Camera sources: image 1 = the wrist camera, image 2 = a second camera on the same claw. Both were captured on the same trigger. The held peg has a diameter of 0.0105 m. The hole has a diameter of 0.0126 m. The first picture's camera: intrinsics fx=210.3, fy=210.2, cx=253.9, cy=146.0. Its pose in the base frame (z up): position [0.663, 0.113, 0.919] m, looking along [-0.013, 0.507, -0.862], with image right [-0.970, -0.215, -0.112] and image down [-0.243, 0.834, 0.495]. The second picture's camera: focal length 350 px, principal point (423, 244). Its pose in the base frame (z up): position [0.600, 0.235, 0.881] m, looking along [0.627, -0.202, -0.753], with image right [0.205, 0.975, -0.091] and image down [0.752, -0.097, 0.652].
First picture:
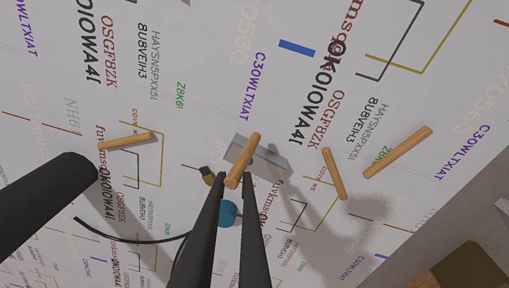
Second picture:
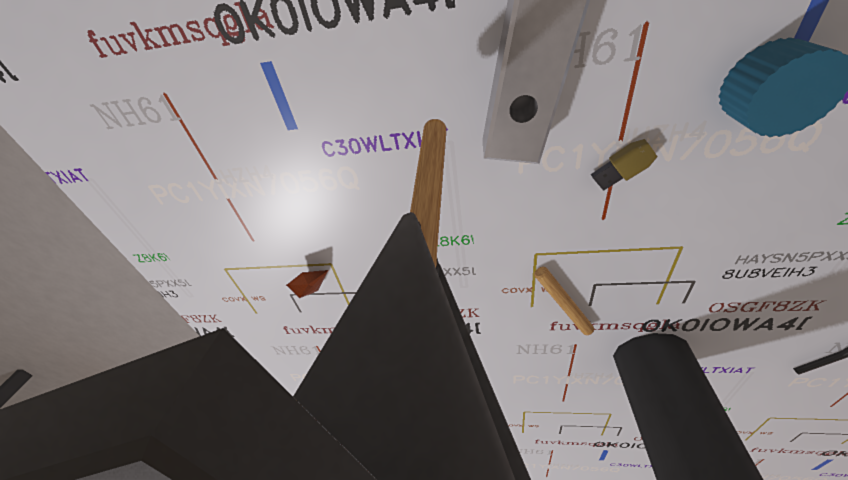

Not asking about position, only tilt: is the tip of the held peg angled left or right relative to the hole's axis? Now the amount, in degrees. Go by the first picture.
Right, 7 deg

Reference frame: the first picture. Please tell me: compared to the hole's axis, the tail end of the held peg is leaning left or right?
Left

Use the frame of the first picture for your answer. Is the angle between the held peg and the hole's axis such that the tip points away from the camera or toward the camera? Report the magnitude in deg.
Away, 1 deg

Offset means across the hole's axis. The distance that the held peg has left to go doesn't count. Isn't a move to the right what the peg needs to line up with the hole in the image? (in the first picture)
No

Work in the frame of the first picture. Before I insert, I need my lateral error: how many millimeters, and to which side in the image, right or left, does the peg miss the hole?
2.5 mm, right

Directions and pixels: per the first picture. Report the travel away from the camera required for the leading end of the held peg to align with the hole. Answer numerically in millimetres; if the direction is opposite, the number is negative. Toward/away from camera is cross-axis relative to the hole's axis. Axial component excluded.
39.7

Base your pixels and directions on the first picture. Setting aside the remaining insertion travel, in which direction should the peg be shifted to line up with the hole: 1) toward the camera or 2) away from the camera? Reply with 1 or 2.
2
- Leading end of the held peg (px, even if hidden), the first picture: (256, 136)
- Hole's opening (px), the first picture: (248, 160)
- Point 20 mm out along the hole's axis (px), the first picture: (245, 171)
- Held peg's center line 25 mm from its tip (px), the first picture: (250, 146)
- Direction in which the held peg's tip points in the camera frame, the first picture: [0.23, -0.45, 0.87]
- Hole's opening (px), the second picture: (523, 109)
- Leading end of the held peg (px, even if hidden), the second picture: (435, 128)
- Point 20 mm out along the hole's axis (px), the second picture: (529, 126)
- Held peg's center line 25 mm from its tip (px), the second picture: (431, 160)
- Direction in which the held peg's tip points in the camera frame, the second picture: [0.08, -0.74, 0.67]
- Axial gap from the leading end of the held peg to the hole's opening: 10.3 mm
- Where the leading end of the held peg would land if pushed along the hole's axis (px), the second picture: (436, 119)
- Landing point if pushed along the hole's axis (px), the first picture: (257, 131)
